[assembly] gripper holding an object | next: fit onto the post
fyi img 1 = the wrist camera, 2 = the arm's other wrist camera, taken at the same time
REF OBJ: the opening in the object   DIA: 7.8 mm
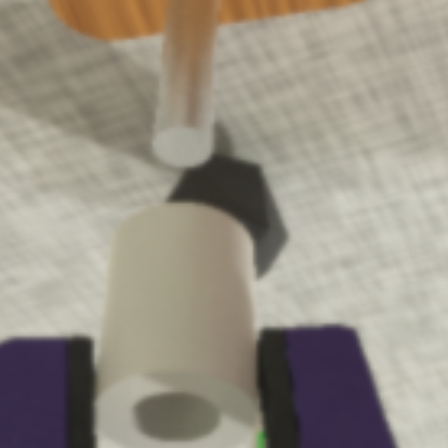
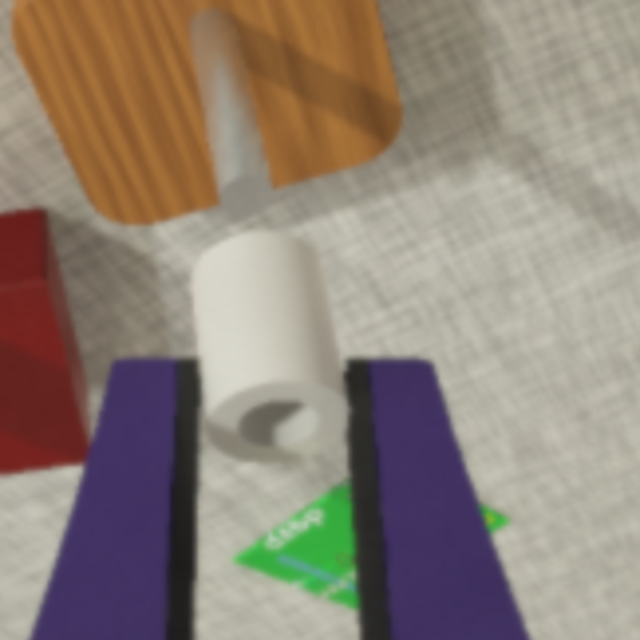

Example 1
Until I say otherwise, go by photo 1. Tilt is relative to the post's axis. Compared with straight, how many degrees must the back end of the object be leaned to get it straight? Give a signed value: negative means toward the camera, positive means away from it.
+5°

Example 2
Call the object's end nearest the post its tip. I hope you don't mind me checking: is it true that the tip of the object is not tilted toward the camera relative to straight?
Yes

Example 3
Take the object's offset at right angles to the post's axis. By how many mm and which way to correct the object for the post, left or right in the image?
0.6 mm left

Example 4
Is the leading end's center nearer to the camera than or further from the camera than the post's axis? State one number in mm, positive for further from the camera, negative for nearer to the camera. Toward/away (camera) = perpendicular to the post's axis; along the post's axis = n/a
+0.4

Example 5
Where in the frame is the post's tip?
(182, 147)

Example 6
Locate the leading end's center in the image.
(181, 250)

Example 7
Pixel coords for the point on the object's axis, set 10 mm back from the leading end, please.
(178, 335)

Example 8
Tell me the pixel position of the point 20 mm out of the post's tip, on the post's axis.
(170, 310)

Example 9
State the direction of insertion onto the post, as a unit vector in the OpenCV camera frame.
[0.10, -0.71, 0.70]

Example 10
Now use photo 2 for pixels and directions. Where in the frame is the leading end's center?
(257, 274)

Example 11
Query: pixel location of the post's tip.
(246, 196)

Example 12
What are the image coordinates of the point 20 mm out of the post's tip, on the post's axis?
(273, 326)

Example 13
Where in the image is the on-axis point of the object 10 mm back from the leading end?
(268, 351)

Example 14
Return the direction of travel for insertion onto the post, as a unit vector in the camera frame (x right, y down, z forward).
[-0.13, -0.77, 0.63]

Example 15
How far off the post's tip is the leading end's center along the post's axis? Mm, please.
12.9 mm

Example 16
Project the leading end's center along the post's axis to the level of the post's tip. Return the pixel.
(241, 194)

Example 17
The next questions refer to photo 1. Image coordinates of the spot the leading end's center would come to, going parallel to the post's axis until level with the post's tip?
(188, 150)

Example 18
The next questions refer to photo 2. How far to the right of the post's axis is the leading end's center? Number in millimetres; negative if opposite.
-0.5

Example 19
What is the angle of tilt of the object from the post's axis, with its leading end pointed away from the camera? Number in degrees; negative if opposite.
-4
